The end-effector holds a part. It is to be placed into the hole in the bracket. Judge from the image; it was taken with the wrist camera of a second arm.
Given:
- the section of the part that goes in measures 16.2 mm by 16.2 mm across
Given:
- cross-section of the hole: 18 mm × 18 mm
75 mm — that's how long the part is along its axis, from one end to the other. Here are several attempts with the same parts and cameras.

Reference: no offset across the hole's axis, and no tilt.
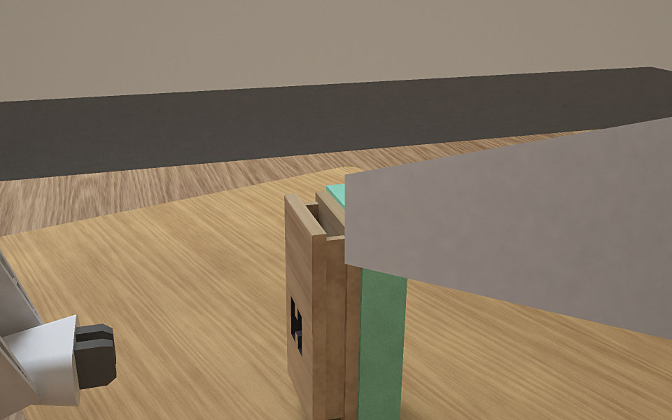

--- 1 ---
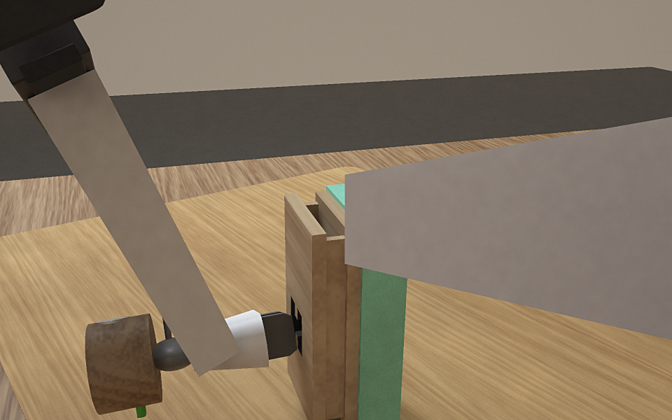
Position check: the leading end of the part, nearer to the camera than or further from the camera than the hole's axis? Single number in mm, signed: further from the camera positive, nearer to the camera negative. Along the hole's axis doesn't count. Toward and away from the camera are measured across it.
1
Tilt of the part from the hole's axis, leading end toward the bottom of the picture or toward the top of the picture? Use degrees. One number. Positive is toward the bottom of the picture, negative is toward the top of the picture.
-2.3
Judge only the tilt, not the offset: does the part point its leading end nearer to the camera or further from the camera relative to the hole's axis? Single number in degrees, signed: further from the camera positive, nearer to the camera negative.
-3.7
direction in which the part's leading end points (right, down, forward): [0.96, -0.15, 0.22]
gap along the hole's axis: 2 mm

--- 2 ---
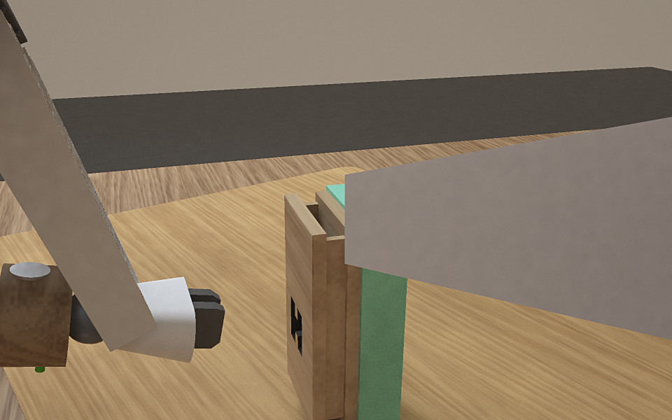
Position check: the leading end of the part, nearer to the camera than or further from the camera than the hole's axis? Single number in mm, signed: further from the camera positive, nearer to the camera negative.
-6
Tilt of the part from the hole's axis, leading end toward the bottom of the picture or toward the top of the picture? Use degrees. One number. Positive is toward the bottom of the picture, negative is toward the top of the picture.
8.8
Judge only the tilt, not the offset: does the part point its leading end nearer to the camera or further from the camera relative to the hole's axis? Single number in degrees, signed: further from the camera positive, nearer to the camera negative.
7.7
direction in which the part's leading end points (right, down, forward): [0.92, 0.08, 0.37]
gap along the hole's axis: 30 mm

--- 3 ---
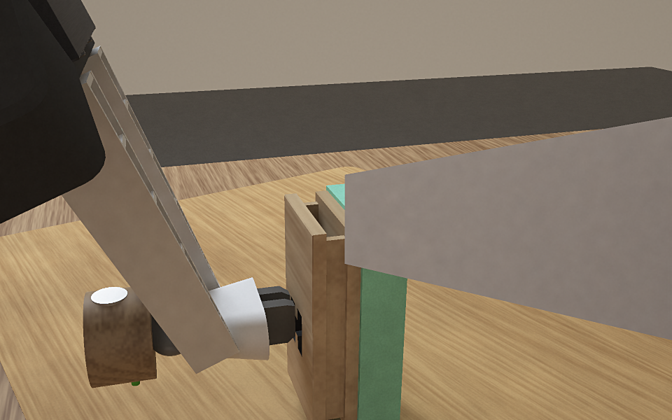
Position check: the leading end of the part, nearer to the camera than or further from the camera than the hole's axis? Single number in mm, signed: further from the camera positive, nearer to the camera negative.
-3
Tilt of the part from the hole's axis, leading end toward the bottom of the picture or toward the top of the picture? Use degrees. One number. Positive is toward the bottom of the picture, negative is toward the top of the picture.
0.6
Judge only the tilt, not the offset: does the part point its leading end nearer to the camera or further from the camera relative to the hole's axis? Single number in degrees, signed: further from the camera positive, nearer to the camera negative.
-1.7
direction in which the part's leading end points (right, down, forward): [0.96, -0.09, 0.25]
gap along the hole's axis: 2 mm

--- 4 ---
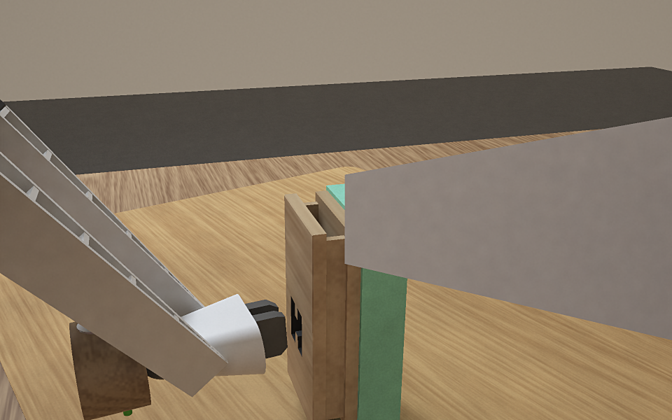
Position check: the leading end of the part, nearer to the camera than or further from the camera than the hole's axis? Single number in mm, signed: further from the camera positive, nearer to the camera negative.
-4
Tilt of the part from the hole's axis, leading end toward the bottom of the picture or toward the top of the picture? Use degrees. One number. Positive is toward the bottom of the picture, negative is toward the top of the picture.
-4.4
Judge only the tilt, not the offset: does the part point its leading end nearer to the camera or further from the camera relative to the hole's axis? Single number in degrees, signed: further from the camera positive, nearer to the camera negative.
3.0
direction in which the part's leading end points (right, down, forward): [0.93, -0.16, 0.34]
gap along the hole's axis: 7 mm
